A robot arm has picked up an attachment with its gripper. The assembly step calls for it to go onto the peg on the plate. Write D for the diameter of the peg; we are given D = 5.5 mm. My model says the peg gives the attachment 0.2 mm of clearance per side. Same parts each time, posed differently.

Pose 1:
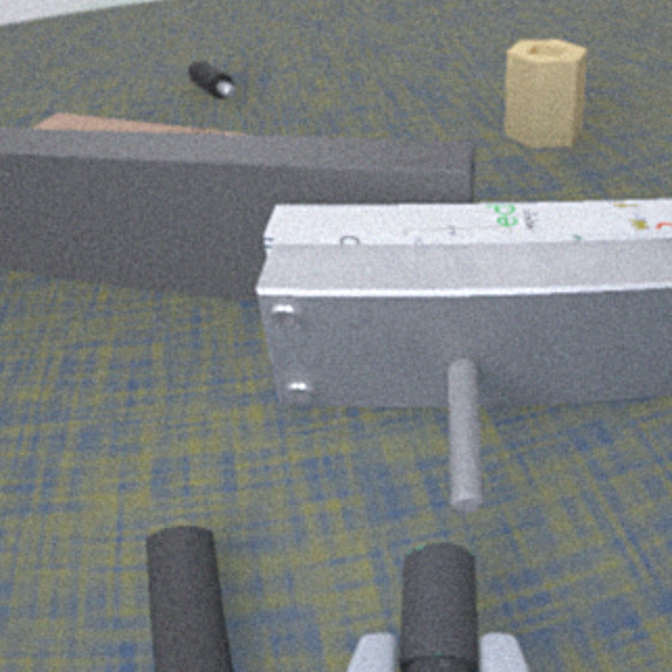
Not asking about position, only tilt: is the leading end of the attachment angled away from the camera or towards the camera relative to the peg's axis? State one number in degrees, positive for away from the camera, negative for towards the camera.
0
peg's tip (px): [467, 505]
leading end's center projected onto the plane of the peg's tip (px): [439, 520]

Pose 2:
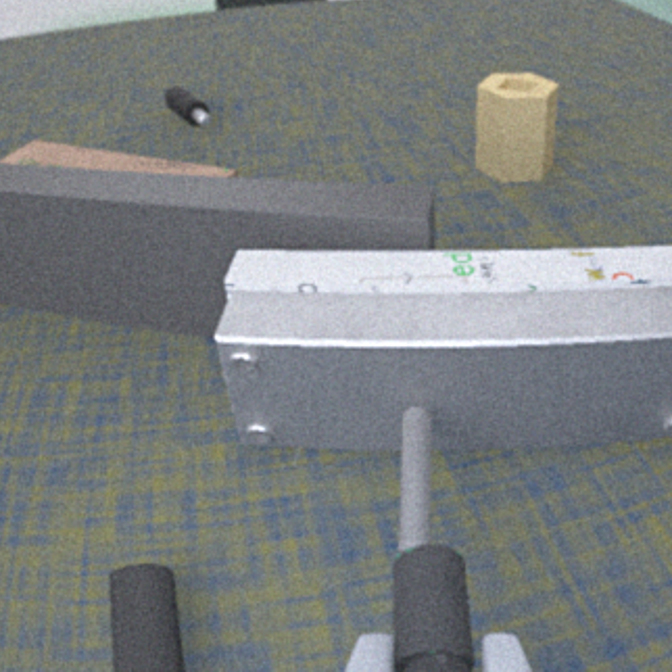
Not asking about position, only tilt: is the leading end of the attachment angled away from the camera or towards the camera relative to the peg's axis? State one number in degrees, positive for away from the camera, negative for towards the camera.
3
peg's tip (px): [415, 552]
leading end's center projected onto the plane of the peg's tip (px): [428, 543]
